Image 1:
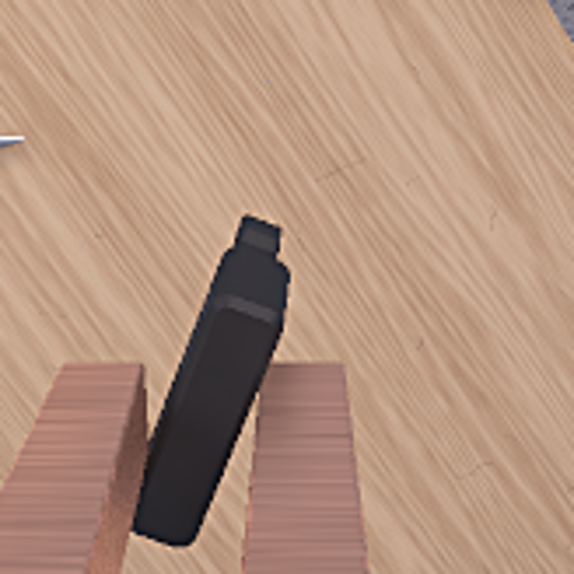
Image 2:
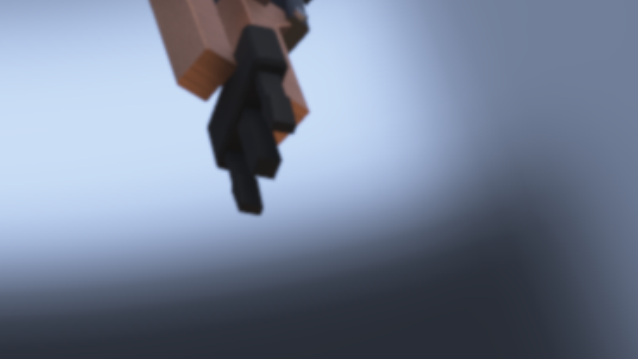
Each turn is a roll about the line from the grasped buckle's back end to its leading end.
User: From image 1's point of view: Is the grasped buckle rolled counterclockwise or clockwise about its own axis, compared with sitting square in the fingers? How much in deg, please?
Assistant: clockwise, 22°
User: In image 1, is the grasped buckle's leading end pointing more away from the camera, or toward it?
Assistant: away
